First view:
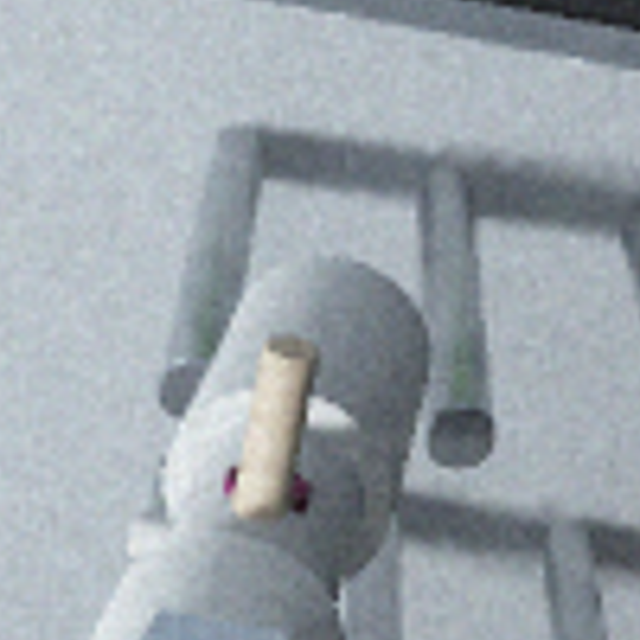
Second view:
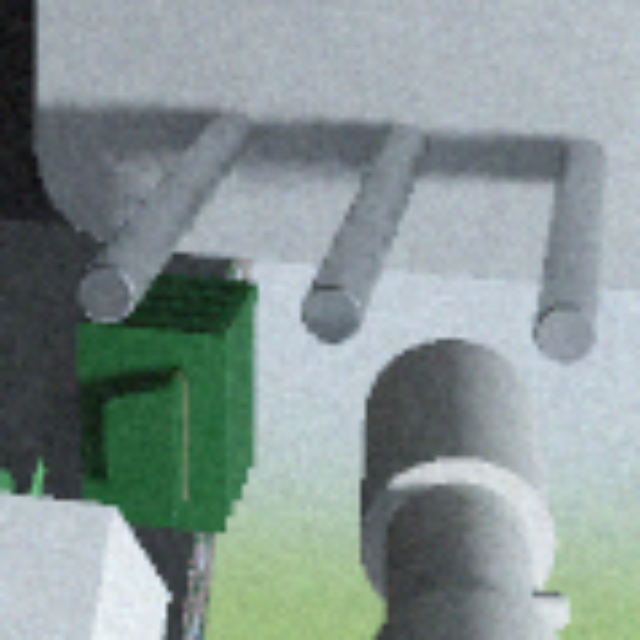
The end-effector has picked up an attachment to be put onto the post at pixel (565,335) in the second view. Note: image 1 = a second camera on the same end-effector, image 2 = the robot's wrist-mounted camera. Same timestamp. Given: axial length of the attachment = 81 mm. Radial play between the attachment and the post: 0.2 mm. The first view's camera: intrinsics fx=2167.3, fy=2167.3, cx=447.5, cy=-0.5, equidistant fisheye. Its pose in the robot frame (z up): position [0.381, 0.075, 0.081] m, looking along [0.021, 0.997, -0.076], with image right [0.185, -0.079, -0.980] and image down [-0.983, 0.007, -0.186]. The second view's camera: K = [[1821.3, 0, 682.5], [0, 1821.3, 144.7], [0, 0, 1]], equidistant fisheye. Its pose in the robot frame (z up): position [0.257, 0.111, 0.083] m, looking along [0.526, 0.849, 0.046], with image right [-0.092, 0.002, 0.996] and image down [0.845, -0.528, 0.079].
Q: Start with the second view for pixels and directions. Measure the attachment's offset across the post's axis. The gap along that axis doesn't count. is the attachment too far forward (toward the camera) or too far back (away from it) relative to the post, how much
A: too far back, 8 mm
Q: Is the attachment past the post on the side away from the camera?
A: Yes
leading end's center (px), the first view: (331, 349)
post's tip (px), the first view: (192, 391)
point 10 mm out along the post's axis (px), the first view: (179, 454)
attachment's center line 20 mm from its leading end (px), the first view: (285, 474)
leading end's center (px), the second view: (449, 416)
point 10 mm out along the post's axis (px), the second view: (560, 381)
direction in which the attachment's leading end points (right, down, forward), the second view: [-0.14, -0.28, 0.95]
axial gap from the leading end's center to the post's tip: 3 mm
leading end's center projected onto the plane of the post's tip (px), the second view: (453, 400)
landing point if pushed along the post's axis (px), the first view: (332, 330)
